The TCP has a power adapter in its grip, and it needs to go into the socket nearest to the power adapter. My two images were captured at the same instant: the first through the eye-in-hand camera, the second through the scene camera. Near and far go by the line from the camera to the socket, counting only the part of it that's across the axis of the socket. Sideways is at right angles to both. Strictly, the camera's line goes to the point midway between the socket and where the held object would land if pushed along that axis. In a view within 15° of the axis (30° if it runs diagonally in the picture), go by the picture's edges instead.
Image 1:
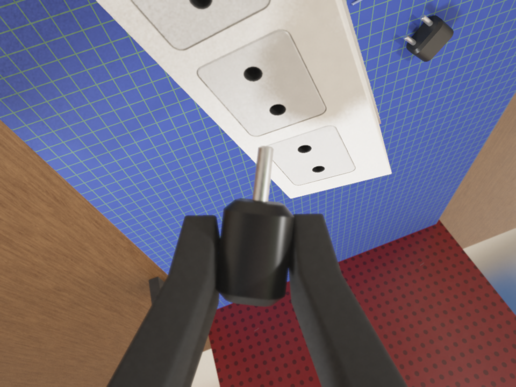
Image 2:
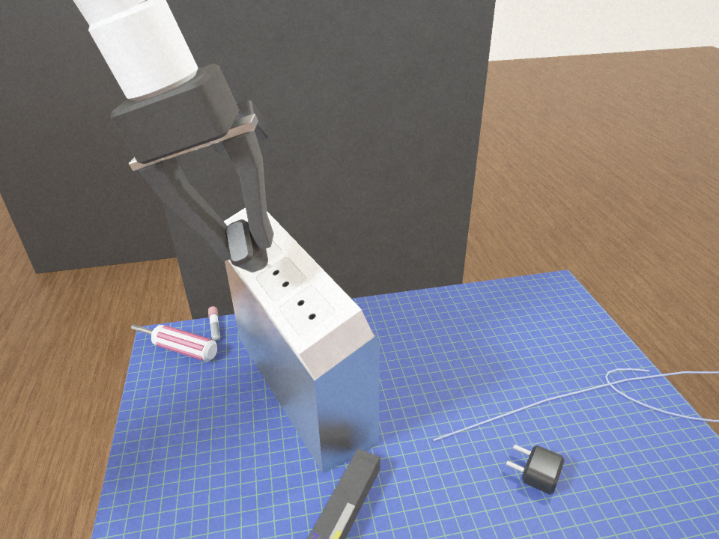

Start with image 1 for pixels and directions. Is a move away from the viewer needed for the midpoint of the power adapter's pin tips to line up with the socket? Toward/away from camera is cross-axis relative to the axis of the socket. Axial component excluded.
Yes
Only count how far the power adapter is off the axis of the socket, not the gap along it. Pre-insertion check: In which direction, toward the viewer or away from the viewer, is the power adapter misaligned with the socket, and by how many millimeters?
Toward the viewer, 1.6 mm
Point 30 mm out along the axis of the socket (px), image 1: (269,166)
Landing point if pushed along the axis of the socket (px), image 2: (279,277)
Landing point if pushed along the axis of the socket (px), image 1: (263,89)
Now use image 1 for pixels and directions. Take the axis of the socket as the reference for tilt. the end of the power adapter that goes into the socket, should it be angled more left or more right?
left
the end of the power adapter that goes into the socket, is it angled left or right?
right
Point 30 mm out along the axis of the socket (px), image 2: (265,252)
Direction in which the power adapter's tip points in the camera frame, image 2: [0.35, 0.23, 0.91]
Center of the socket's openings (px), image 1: (266,93)
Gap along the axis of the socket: 25.3 mm
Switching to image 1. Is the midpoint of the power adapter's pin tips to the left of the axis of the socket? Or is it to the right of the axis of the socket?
Left
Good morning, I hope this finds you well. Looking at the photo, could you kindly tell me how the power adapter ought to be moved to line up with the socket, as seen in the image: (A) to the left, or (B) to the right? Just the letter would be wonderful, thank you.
B
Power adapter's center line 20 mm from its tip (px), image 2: (253,249)
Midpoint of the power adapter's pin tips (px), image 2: (266,256)
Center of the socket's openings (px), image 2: (280,278)
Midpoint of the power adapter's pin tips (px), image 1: (265,151)
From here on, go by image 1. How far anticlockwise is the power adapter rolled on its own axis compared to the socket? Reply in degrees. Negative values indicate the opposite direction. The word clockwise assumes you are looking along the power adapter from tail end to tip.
-28.0
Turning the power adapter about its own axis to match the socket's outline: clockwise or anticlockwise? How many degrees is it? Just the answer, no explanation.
28.0 degrees anticlockwise
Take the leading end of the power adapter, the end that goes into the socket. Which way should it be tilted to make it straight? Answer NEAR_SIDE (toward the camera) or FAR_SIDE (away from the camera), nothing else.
FAR_SIDE
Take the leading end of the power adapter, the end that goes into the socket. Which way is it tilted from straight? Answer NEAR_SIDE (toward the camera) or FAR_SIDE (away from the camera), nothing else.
NEAR_SIDE
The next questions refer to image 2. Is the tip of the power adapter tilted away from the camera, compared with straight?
Yes
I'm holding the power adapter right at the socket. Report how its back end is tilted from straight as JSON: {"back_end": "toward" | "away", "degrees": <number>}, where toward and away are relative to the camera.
{"back_end": "toward", "degrees": 23.9}
